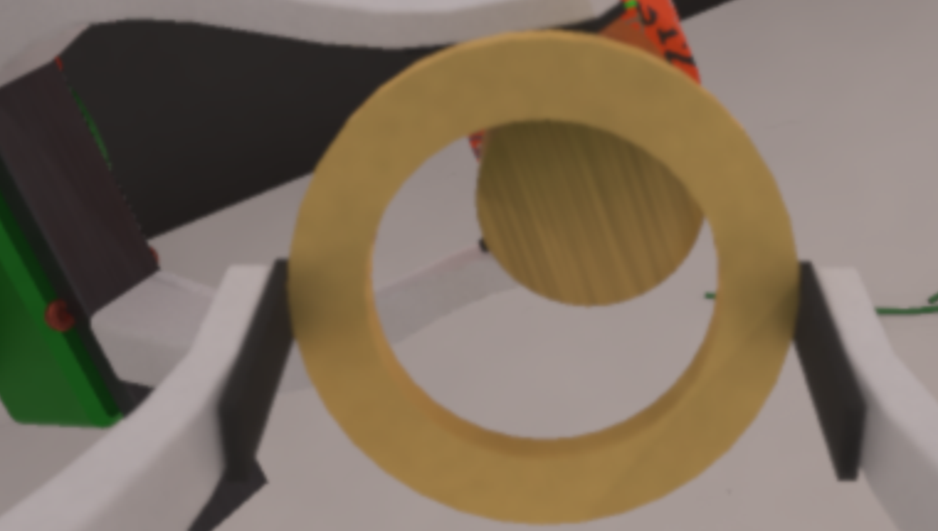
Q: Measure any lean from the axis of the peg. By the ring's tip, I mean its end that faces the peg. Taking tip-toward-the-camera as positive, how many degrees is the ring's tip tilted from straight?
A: -5 degrees
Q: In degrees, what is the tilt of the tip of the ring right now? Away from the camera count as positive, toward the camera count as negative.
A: +5°
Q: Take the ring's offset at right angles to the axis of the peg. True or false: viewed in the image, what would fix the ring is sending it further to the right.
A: True
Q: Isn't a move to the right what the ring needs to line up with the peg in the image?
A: Yes
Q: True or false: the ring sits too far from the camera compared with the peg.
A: True
